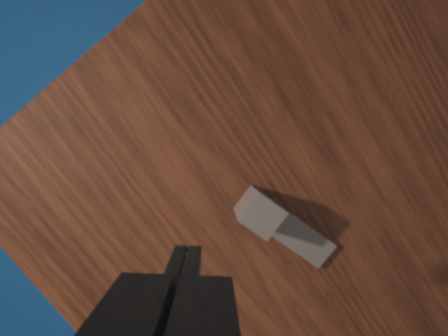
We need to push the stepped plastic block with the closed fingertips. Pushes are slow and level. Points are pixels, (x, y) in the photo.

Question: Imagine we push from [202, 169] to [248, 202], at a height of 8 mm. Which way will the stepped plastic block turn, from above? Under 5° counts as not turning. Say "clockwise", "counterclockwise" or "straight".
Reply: straight
